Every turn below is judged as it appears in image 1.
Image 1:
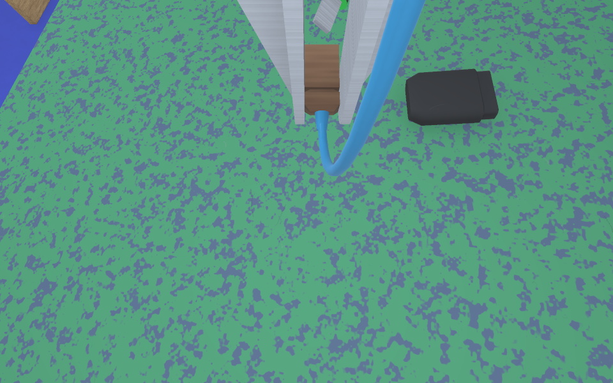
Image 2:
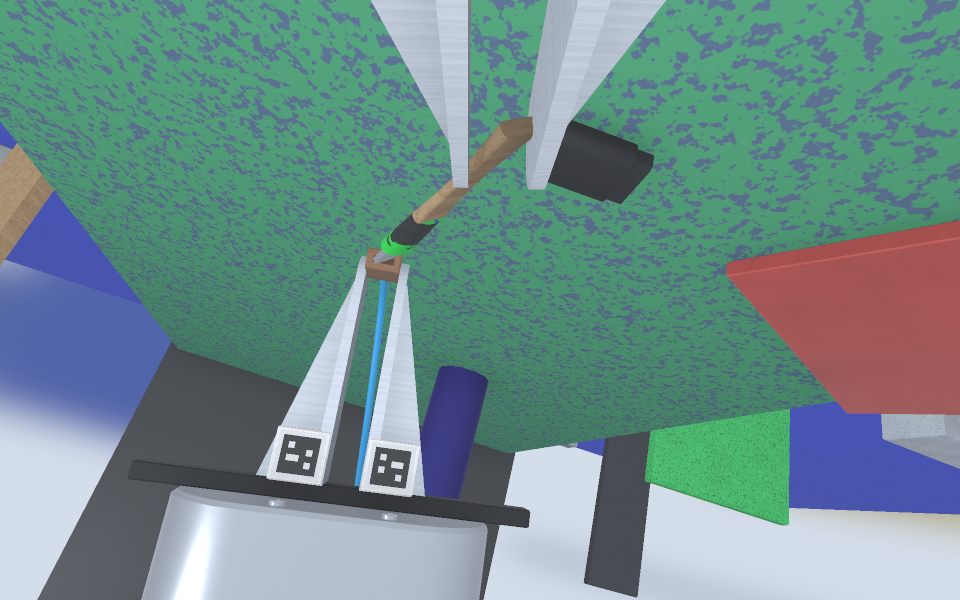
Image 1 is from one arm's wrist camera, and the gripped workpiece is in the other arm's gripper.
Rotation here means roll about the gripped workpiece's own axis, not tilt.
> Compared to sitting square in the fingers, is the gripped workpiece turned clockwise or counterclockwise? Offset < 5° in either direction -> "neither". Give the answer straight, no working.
clockwise
